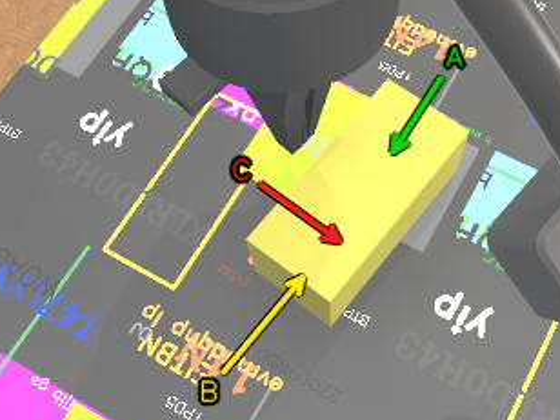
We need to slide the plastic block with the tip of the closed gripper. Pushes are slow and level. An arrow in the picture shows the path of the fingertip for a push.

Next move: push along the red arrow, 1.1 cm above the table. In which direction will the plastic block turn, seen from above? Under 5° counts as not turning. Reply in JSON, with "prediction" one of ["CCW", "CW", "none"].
{"prediction": "CCW"}
